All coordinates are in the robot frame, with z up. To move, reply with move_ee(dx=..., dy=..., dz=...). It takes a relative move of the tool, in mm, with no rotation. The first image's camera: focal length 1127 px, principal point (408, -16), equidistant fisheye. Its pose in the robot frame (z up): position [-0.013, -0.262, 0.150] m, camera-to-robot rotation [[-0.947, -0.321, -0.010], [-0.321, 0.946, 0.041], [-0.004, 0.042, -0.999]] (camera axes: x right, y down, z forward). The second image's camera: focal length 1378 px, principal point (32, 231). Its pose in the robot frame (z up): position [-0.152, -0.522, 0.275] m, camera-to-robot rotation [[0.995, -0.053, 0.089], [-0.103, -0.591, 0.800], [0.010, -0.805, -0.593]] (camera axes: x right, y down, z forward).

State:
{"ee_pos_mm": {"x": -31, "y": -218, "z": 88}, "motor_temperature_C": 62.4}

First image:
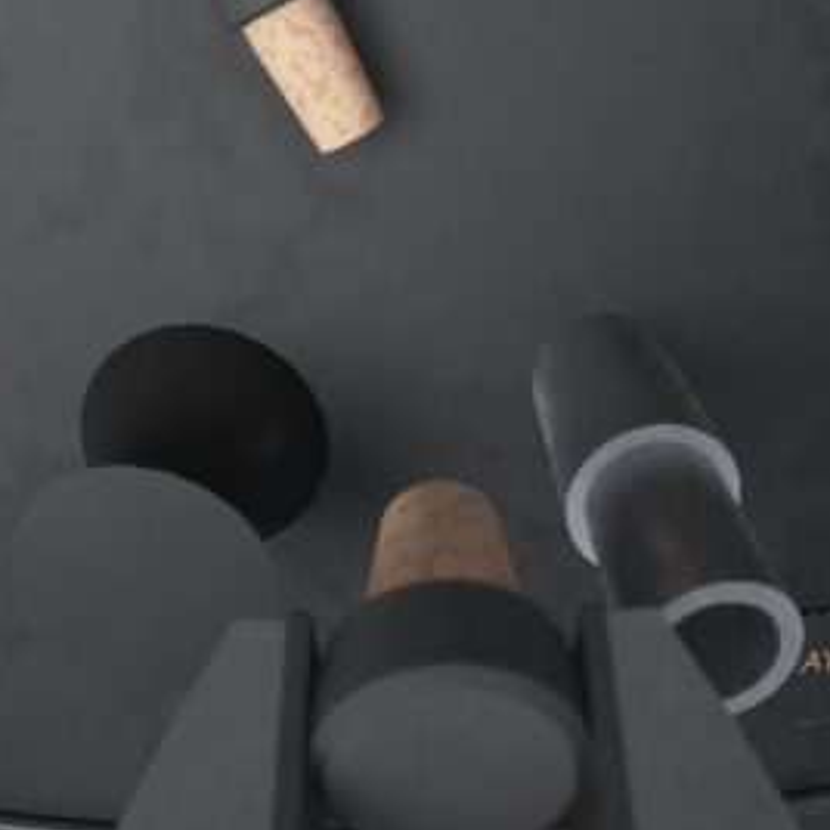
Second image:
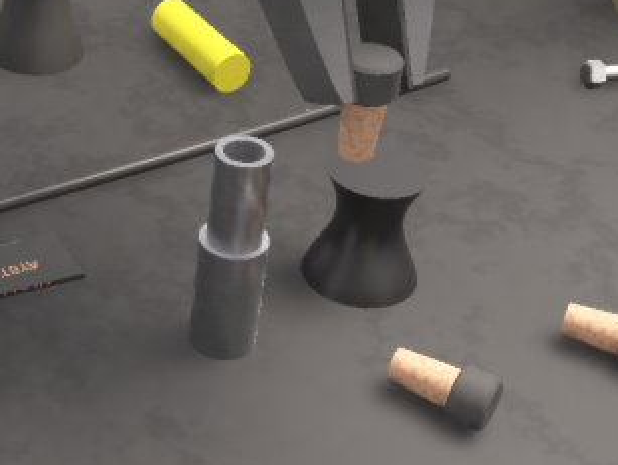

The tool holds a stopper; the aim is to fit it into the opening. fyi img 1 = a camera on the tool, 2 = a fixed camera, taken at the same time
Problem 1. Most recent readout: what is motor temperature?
62.4 C
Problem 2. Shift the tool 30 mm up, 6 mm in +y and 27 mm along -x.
move_ee(dx=-27, dy=6, dz=30)
